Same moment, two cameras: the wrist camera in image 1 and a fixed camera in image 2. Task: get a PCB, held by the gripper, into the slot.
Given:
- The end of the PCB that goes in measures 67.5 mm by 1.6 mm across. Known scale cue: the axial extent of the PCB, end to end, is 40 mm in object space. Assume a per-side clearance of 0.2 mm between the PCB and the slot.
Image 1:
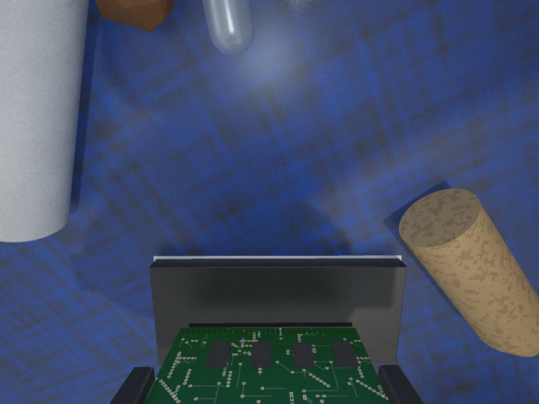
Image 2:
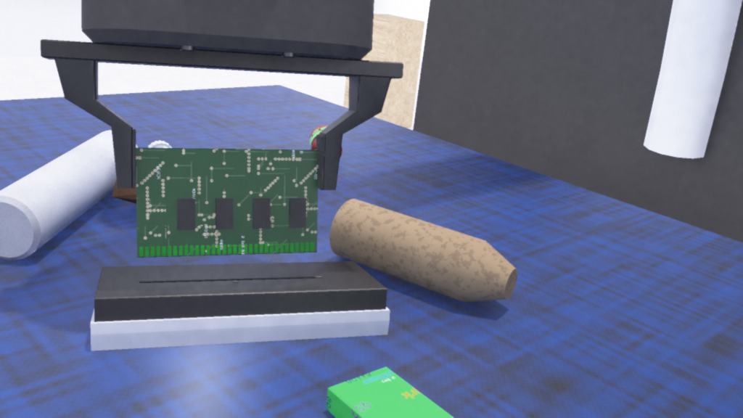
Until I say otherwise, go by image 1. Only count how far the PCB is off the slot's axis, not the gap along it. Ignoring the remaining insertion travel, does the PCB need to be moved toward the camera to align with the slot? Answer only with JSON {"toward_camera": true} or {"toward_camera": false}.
{"toward_camera": false}
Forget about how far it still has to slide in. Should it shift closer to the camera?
No
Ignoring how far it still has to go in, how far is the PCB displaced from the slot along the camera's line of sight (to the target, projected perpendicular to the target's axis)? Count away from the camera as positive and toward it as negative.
-4.4 mm
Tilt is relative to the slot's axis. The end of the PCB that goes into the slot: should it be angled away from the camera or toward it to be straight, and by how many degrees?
Toward the camera, 3°
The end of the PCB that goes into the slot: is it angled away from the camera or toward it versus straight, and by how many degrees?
Away from the camera, 3°
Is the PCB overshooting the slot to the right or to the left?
left
